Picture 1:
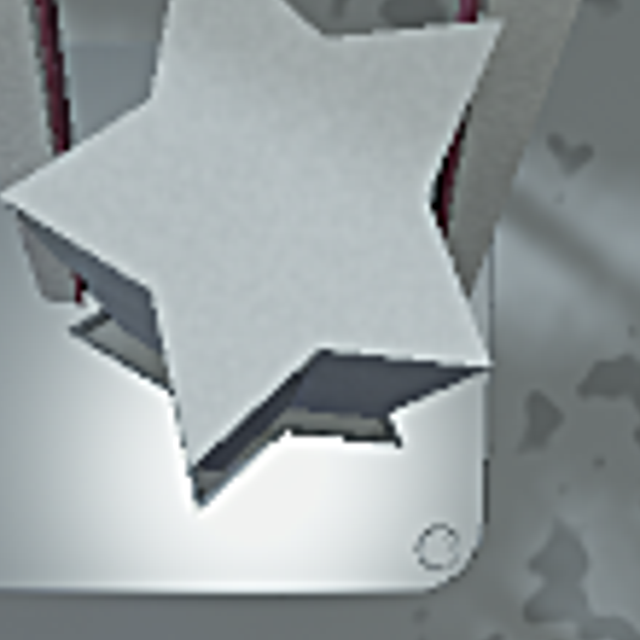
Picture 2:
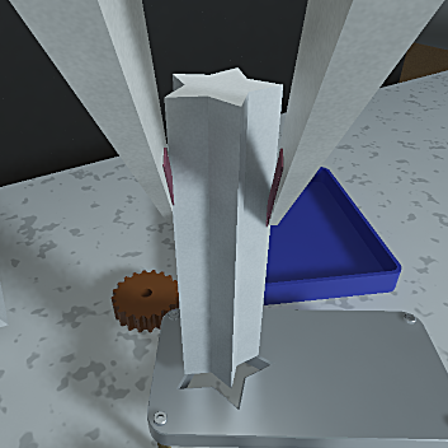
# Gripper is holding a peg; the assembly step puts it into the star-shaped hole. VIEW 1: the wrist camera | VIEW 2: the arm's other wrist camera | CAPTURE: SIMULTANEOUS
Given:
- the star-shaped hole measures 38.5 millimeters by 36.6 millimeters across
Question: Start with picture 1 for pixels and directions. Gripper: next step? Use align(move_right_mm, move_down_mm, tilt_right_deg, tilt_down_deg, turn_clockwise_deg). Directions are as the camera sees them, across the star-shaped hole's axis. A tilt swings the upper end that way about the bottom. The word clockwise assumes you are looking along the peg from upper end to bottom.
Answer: align(-1.2, -0.3, 0, 0, 0)
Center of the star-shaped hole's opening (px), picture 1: (254, 331)
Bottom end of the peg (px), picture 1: (265, 331)
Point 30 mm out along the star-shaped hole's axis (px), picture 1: (254, 310)
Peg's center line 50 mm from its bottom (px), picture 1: (267, 290)
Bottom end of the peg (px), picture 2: (218, 354)
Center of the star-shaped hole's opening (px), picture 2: (221, 362)
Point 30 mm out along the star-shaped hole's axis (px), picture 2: (222, 311)
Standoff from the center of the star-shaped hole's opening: 4.7 mm
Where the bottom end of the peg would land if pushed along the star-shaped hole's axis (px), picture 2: (218, 361)
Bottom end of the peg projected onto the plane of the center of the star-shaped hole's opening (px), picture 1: (264, 334)
